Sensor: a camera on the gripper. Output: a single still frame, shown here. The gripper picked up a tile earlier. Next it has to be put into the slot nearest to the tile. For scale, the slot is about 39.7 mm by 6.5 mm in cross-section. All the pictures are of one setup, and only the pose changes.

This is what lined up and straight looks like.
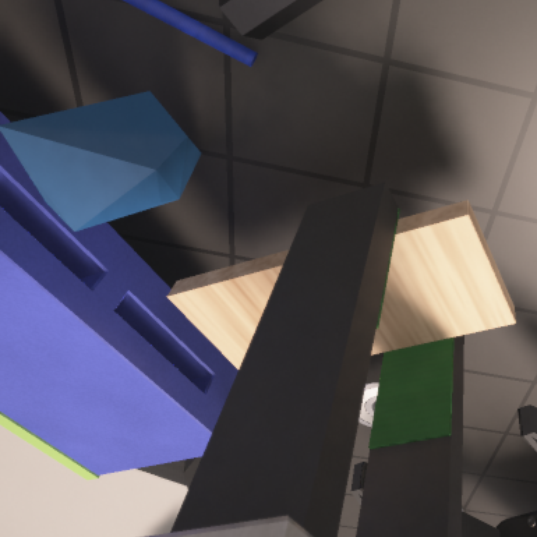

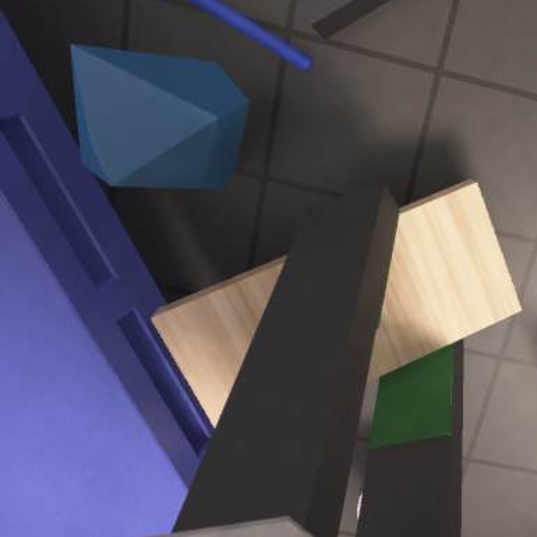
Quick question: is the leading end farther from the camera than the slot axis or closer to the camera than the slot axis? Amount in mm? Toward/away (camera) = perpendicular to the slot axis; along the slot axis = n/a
farther, 3 mm
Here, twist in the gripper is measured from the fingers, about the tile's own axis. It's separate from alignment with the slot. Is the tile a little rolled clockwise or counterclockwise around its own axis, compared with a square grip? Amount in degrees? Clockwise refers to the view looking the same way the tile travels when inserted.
clockwise, 17°
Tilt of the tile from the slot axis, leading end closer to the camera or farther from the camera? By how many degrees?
closer, 12°
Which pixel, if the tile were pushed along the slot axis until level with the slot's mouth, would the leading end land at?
(175, 385)
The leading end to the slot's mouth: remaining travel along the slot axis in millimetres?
5 mm

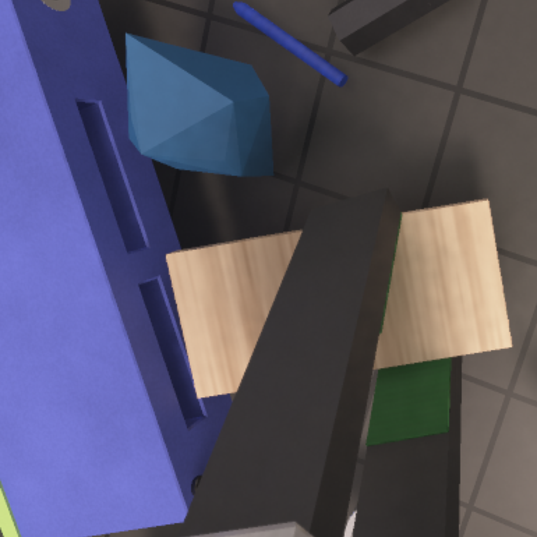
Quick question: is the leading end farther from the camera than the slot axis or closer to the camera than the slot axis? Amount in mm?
farther, 1 mm
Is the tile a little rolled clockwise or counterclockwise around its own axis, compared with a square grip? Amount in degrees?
clockwise, 29°
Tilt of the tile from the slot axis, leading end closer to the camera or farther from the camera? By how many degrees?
closer, 13°
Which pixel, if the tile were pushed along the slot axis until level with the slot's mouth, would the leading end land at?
(173, 327)
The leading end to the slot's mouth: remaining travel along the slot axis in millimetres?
4 mm

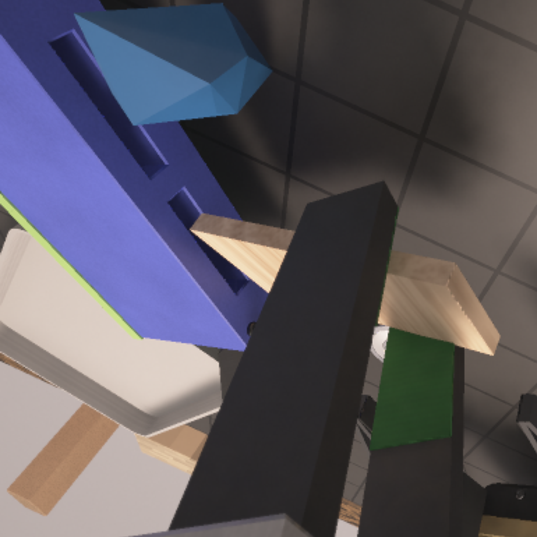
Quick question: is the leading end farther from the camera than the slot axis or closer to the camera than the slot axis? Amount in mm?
farther, 4 mm
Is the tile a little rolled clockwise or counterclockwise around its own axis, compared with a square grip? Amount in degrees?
counterclockwise, 13°
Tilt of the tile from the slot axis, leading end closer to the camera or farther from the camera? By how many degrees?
farther, 4°
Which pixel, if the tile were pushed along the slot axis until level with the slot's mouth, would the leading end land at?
(221, 255)
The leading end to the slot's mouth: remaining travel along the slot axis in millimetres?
7 mm

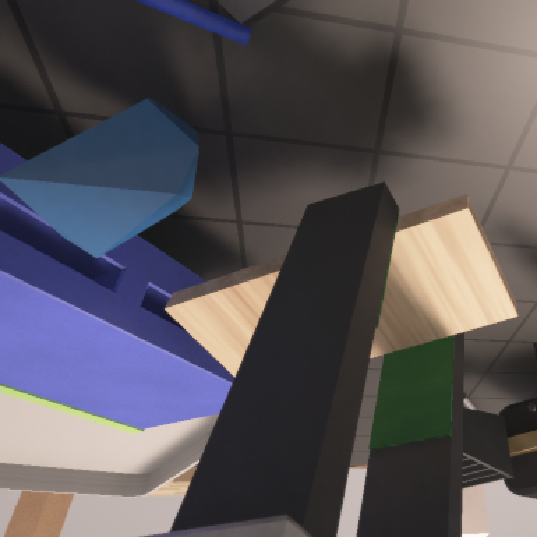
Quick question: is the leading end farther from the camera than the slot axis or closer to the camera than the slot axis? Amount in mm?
closer, 5 mm
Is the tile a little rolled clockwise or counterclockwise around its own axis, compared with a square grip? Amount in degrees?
0°
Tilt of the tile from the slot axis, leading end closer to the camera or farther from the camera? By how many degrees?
closer, 2°
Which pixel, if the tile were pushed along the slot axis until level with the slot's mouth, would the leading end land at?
(189, 351)
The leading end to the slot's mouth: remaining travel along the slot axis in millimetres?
8 mm

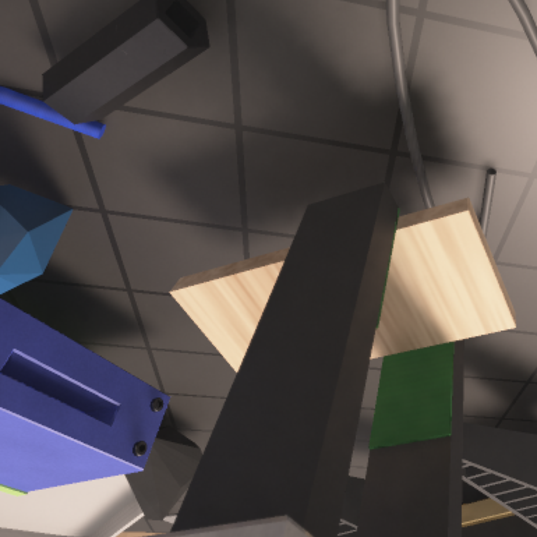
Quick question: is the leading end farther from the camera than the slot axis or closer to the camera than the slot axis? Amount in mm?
closer, 1 mm
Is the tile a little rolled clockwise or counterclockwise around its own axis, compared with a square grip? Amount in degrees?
clockwise, 5°
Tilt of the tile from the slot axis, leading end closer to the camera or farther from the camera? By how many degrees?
0°
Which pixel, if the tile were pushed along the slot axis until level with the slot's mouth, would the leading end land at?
(61, 372)
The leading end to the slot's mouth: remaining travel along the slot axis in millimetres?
58 mm

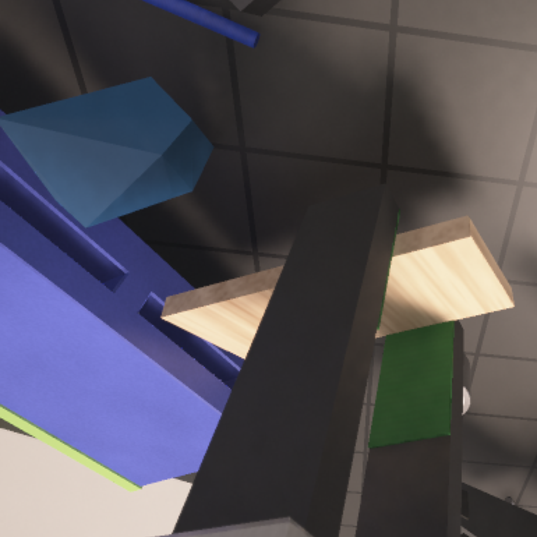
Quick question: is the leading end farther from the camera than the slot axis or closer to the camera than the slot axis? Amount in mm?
farther, 2 mm
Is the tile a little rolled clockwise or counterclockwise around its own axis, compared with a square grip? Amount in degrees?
counterclockwise, 17°
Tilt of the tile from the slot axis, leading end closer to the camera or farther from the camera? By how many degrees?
closer, 3°
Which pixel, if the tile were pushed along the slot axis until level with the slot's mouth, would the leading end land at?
(201, 338)
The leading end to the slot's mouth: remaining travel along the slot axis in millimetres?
5 mm

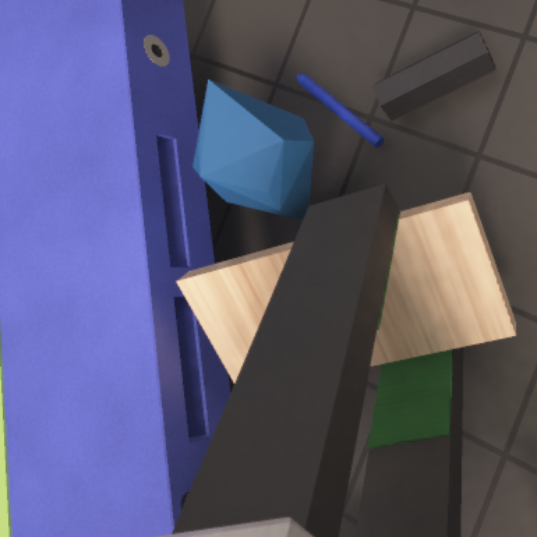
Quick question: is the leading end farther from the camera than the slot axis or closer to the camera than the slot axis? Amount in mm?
farther, 3 mm
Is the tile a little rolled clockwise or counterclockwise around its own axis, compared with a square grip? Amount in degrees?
clockwise, 16°
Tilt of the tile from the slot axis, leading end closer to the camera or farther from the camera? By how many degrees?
0°
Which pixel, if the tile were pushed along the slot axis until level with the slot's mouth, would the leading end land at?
(196, 337)
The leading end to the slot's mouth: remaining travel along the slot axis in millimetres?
6 mm
